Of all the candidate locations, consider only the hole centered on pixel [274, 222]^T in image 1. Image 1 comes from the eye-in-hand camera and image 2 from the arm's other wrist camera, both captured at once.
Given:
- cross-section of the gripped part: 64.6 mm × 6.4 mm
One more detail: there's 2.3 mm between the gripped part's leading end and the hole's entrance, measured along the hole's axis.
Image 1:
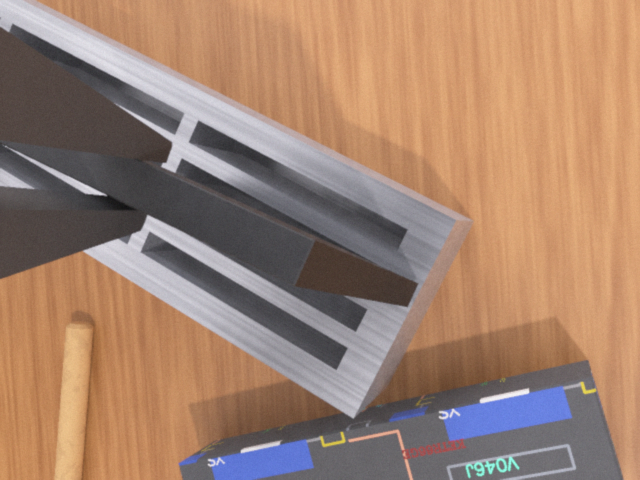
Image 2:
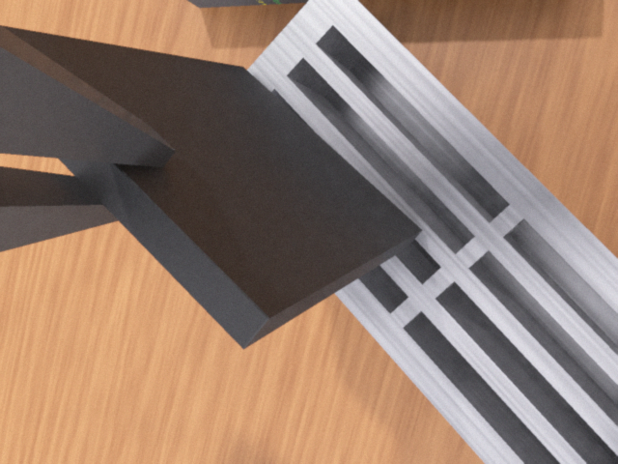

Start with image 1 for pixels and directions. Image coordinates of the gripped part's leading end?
[299, 242]
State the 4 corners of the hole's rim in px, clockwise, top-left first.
[181, 157], [387, 269], [375, 293], [172, 179]
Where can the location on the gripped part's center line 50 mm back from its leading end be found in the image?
[215, 210]
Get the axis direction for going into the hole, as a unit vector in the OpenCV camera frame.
[0.32, -0.02, 0.95]
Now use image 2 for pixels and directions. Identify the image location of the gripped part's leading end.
[322, 154]
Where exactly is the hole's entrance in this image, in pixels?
[346, 183]
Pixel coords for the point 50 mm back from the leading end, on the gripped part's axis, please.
[225, 164]
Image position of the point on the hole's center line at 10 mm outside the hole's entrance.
[335, 181]
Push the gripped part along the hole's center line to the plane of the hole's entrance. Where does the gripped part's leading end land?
[325, 155]
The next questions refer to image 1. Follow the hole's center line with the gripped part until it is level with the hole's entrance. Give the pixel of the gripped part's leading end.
[302, 242]
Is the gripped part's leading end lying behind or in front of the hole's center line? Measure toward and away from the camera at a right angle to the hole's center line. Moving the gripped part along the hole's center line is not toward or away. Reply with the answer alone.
in front
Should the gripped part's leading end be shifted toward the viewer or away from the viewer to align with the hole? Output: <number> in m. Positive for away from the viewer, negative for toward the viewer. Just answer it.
+0.0076
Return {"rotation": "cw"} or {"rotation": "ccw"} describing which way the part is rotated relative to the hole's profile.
{"rotation": "ccw"}
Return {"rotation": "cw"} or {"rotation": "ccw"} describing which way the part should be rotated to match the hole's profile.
{"rotation": "cw"}
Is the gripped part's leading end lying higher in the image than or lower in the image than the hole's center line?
lower
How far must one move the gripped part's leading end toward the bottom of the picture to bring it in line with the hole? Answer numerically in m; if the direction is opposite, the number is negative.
-0.0053
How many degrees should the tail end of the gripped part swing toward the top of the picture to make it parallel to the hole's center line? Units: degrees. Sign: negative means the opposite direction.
-8
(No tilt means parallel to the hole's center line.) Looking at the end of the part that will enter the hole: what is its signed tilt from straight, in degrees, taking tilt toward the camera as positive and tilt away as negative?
-2°
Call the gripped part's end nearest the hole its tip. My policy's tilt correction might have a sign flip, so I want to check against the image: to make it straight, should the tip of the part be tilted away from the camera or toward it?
The tip should be tilted toward the camera.
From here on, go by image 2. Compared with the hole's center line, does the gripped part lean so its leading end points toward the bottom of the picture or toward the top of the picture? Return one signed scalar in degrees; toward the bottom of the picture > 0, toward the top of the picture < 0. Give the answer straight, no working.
-8
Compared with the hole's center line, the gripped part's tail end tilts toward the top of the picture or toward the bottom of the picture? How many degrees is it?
down, 8°
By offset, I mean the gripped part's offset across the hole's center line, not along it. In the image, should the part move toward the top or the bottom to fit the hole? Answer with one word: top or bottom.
bottom
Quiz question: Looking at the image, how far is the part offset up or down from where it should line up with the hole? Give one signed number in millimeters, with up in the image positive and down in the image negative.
+5.8 mm
